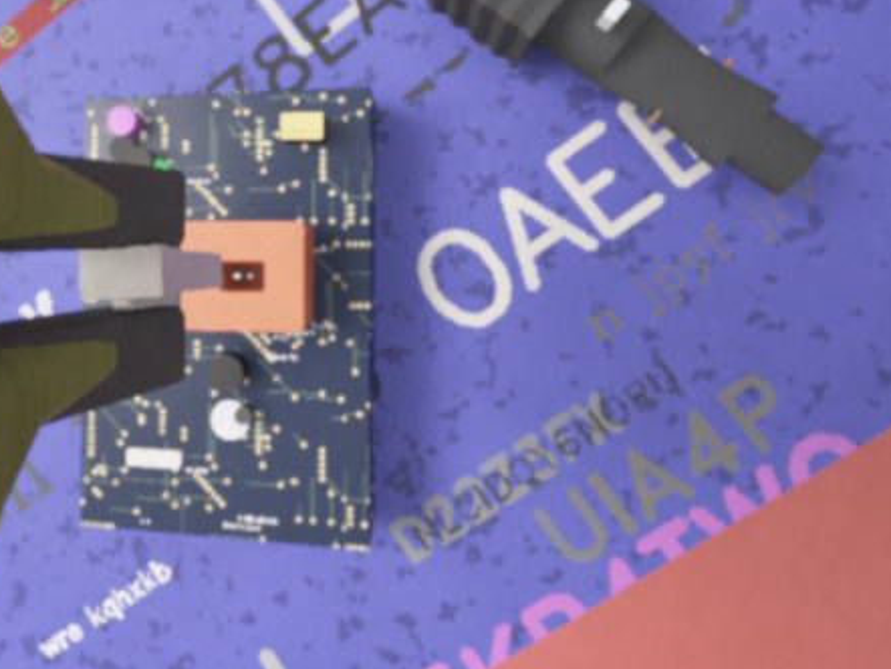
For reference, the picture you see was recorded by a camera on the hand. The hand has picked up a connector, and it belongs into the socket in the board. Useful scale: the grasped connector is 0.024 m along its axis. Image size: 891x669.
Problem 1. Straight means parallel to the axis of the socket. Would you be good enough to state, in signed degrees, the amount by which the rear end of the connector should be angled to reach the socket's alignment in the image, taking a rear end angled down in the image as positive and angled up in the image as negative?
+2°
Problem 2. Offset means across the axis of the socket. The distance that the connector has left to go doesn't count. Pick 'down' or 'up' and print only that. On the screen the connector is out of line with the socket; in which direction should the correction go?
down
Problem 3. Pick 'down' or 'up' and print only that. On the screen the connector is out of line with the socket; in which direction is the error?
up
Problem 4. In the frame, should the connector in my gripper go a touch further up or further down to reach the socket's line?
down
